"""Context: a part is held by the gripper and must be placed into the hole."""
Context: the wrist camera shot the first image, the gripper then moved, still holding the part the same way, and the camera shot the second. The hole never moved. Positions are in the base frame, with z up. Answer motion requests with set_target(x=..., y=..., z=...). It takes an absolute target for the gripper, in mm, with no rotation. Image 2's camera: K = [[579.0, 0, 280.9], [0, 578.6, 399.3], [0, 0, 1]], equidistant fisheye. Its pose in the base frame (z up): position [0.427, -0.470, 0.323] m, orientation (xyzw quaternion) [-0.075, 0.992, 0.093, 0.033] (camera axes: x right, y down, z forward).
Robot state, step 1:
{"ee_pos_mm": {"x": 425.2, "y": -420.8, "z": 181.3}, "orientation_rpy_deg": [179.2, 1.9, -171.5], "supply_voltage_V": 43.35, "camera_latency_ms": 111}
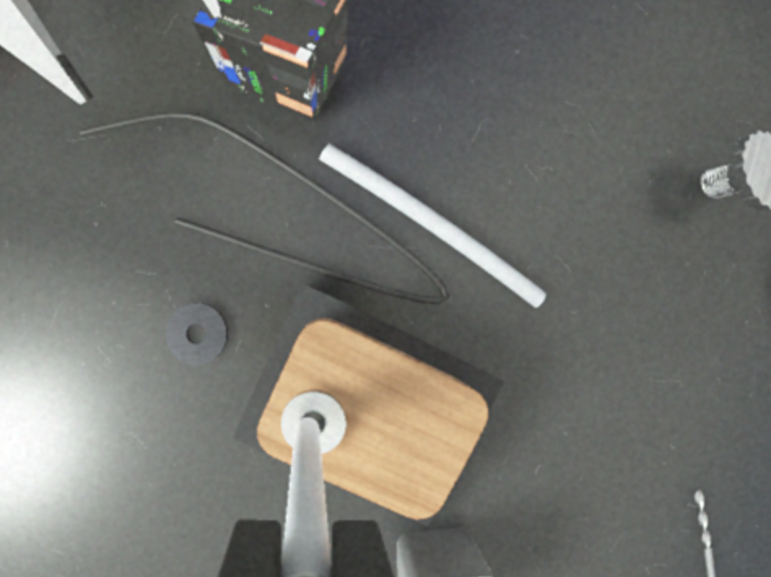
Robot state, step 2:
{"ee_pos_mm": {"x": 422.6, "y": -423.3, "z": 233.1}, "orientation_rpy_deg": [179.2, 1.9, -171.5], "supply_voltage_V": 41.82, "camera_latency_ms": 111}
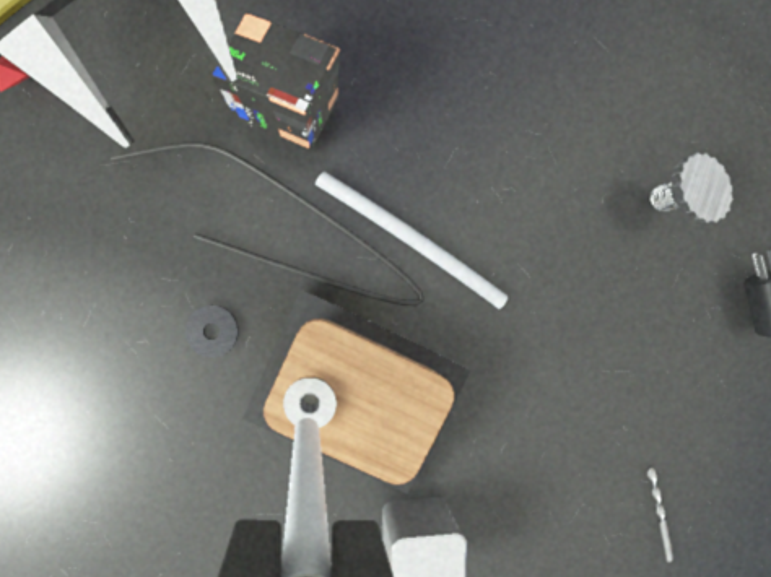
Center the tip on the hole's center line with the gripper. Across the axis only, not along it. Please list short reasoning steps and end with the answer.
Now at {"x": 422.6, "y": -423.3, "z": 233.1}
Move by {"x": 0.6, "y": 2.9, "z": 0.0}
x: 422.6 + 0.6 = 423.2
y: -423.3 + 2.9 = -420.4
z: 233.1 + 0.0 = 233.1
Answer: set_target(x=423.2, y=-420.4, z=233.1)
